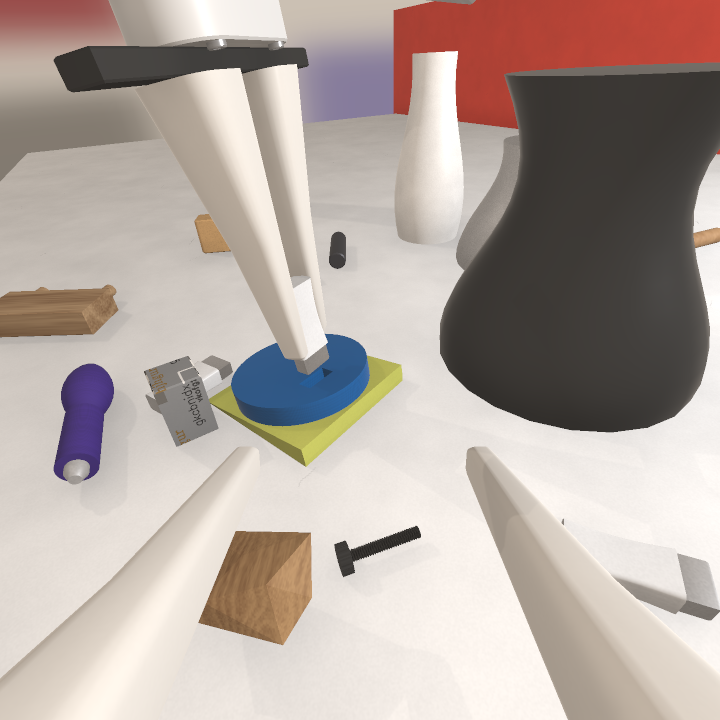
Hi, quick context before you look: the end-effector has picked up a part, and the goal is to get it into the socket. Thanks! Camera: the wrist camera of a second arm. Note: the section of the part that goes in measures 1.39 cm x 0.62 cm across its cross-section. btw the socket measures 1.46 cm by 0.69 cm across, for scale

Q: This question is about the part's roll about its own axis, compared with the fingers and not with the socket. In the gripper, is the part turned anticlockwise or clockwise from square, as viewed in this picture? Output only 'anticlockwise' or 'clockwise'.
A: clockwise

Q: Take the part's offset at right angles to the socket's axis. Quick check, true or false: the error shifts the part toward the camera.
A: False

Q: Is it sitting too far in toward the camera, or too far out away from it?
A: Too far out away from it

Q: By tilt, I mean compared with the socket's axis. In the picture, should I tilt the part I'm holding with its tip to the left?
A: Yes
